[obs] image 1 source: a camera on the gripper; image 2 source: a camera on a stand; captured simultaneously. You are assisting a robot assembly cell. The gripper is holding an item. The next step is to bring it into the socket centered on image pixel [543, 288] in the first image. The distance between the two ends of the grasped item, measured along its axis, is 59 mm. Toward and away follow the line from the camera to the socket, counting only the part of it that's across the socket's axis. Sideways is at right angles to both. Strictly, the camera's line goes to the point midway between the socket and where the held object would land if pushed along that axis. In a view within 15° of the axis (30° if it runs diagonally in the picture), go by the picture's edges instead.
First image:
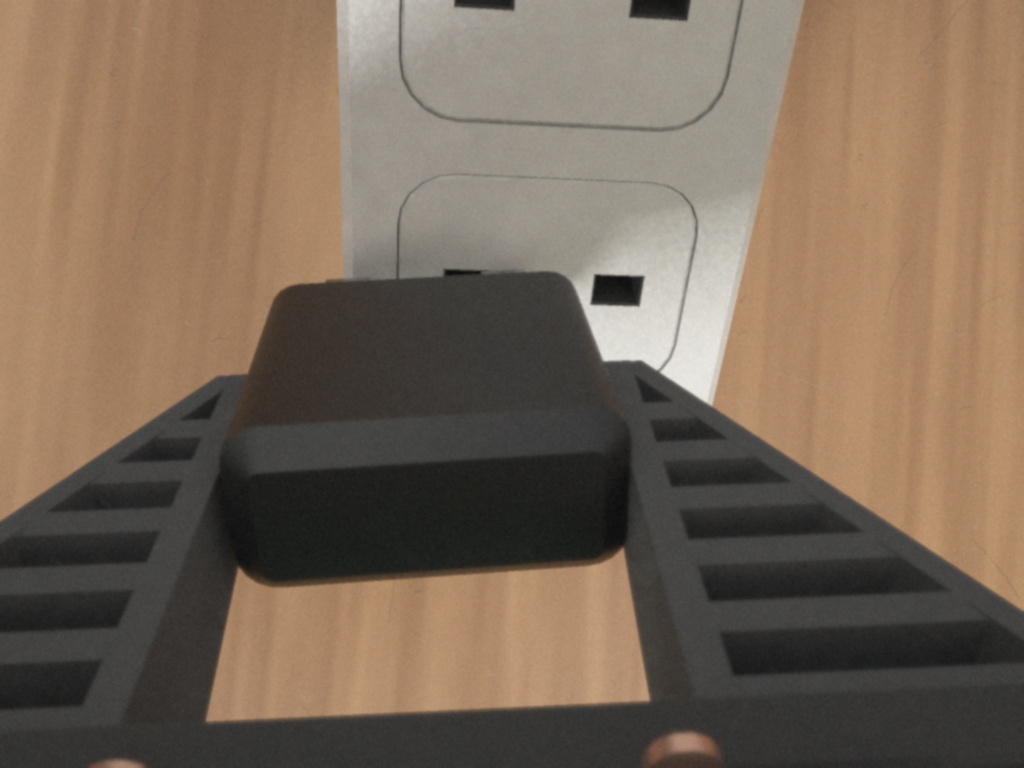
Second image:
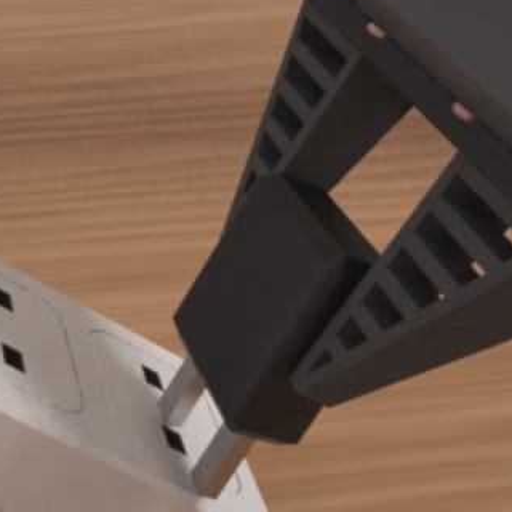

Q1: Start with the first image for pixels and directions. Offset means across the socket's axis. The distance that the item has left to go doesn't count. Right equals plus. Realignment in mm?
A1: 17 mm

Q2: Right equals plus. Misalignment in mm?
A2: -17 mm

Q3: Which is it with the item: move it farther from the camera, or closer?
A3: Move it farther from the camera, 3 mm.

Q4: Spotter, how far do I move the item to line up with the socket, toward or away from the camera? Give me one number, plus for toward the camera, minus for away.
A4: -3 mm

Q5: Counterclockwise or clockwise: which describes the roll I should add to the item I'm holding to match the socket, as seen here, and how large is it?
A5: Clockwise, 5°.

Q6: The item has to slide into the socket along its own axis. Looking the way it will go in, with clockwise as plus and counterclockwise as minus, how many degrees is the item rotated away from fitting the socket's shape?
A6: -5°

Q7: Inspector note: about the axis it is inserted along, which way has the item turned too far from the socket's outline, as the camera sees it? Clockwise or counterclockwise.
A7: counterclockwise

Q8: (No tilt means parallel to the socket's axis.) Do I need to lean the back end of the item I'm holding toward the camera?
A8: No.

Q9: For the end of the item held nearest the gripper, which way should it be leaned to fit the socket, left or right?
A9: left

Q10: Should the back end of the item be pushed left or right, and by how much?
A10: Left, 2°
